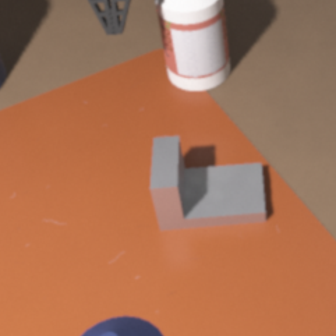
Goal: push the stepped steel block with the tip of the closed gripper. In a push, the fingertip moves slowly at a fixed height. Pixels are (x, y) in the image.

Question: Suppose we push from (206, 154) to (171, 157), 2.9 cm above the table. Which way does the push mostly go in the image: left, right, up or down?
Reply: left

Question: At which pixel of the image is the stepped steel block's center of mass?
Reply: (193, 188)

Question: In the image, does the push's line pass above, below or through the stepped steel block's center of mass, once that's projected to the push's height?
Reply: Above it

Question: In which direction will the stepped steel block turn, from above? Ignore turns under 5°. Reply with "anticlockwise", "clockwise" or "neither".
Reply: anticlockwise
